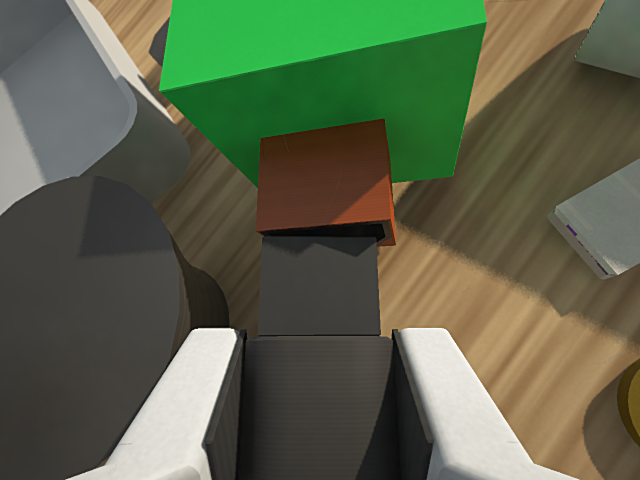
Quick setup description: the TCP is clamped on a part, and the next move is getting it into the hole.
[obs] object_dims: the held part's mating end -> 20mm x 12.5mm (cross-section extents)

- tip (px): [319, 245]
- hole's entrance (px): [330, 238]
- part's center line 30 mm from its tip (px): [319, 416]
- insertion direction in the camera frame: [0.00, -0.96, 0.28]
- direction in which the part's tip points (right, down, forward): [0.00, -0.96, 0.28]
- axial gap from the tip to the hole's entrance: 1.3 mm
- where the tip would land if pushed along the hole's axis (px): [319, 239]
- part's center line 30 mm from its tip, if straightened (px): [319, 416]
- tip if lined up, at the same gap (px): [330, 245]
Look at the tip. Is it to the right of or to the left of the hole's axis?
left
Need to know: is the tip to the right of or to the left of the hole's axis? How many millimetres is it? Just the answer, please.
left, 2.2 mm
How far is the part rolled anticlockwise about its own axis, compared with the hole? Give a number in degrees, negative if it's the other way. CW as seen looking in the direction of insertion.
-15
